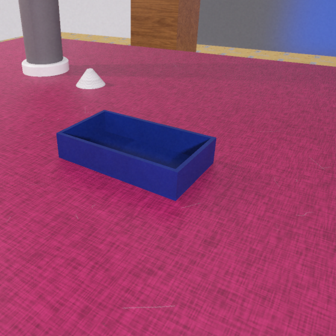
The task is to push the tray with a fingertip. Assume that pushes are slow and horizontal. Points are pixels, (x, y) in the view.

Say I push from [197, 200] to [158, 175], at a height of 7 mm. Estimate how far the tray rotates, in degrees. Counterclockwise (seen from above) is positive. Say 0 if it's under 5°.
0
